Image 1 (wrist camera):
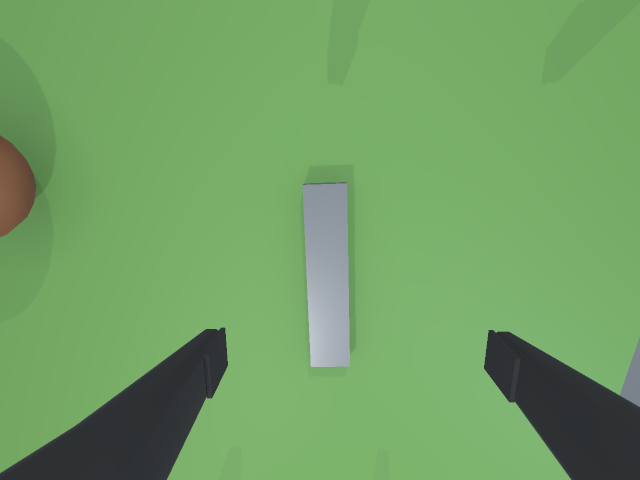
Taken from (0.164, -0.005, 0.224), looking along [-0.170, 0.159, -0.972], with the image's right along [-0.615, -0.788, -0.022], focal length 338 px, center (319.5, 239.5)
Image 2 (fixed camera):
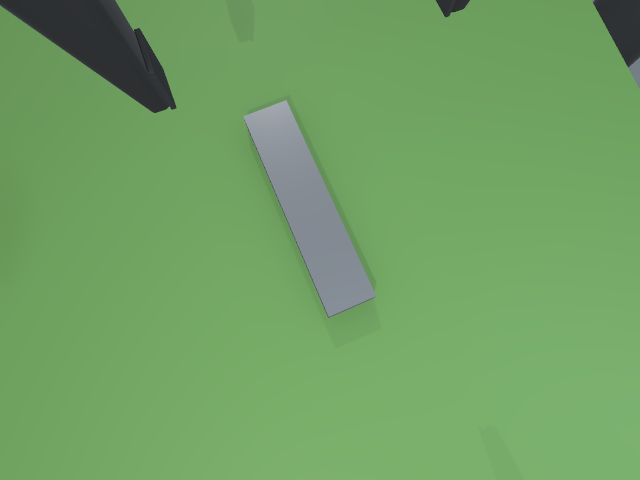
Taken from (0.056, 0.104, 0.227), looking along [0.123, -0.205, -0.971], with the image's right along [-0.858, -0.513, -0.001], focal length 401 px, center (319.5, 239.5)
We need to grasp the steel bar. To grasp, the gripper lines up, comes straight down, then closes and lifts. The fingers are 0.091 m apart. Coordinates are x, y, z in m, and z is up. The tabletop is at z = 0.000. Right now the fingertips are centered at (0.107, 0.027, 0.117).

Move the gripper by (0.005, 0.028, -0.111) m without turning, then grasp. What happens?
It's held firmly, and lifts cleanly.

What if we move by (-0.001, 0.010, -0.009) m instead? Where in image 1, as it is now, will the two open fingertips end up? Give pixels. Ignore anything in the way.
(216, 350) and (452, 352)

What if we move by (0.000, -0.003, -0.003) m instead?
(236, 336) and (489, 338)

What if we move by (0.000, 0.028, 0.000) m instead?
(169, 388) and (417, 391)

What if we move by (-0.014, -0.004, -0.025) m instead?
(271, 334) and (484, 336)

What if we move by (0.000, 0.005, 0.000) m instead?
(217, 353) and (474, 355)

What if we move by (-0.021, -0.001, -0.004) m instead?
(269, 378) and (514, 381)

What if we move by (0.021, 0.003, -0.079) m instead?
(238, 248) and (397, 249)

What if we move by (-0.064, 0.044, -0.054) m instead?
(271, 418) and (434, 420)
